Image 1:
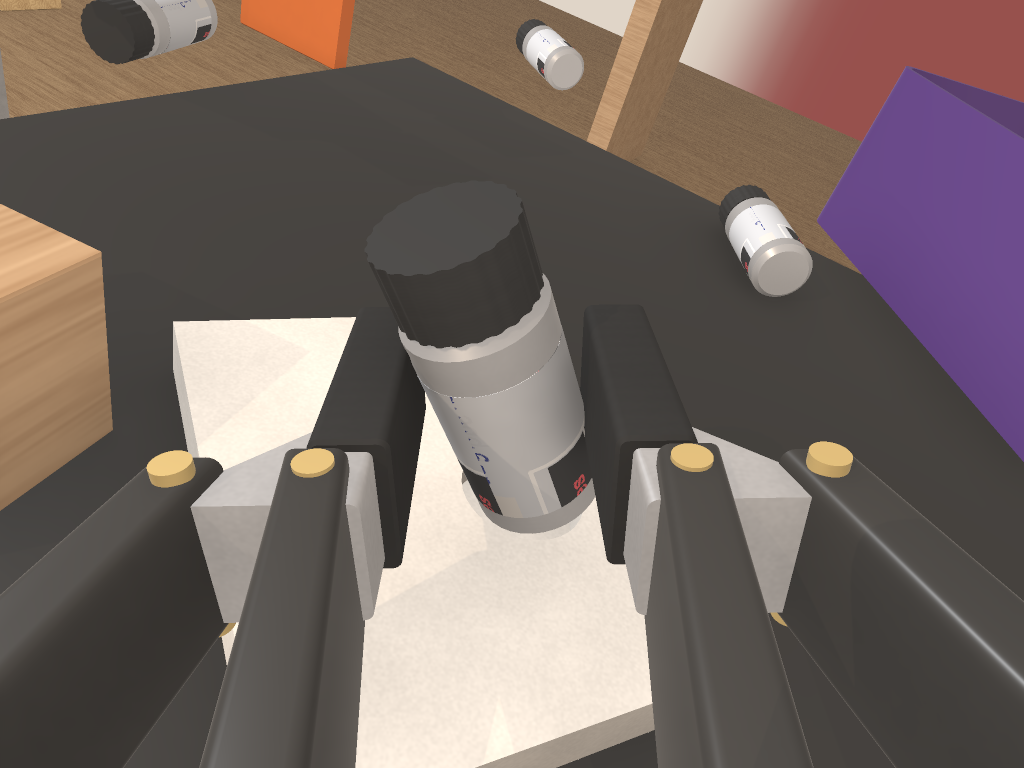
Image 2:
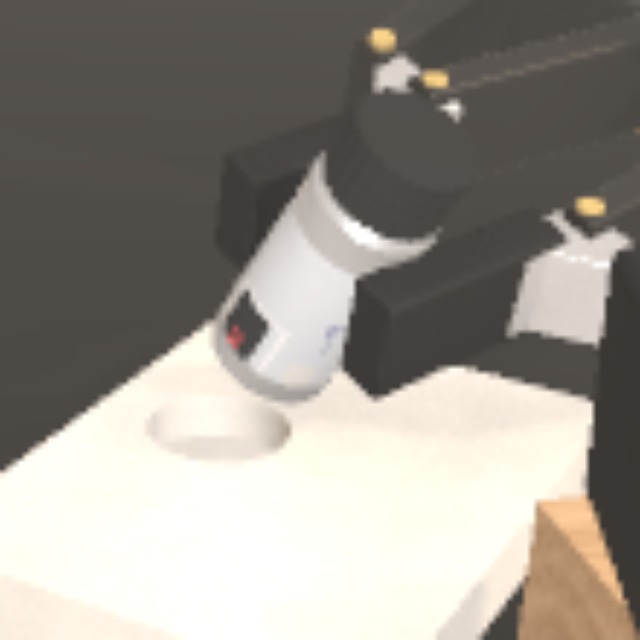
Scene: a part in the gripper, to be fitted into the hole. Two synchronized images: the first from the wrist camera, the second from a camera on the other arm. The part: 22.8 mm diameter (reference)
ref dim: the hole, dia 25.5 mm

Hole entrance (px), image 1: (523, 489)
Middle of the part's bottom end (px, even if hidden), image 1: (541, 486)
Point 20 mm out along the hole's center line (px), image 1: (553, 416)
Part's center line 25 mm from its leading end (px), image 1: (505, 390)
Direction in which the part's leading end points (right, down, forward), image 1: [0.25, 0.70, 0.67]
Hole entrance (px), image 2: (219, 427)
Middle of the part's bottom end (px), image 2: (266, 357)
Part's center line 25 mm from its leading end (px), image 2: (328, 268)
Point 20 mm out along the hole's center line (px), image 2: (223, 325)
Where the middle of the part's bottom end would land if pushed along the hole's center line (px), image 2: (263, 414)
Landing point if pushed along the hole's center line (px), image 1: (523, 526)

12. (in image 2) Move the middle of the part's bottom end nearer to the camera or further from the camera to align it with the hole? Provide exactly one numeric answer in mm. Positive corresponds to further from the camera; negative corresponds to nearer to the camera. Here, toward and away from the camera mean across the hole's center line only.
-6

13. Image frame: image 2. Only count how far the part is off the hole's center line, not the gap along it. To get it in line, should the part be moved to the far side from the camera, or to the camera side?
To the camera side, 6 mm.

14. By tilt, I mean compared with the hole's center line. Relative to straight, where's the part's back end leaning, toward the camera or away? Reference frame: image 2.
It's leaning toward the camera.

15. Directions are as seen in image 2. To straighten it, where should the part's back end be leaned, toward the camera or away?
It should be leaned away from the camera.

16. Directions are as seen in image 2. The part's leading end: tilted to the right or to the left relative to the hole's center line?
Left

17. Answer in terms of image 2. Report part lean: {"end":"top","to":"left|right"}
{"end":"top","to":"right"}

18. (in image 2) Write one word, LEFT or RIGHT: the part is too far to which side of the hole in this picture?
RIGHT

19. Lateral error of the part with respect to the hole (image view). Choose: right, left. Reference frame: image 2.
Right

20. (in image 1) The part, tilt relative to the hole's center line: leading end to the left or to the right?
Right
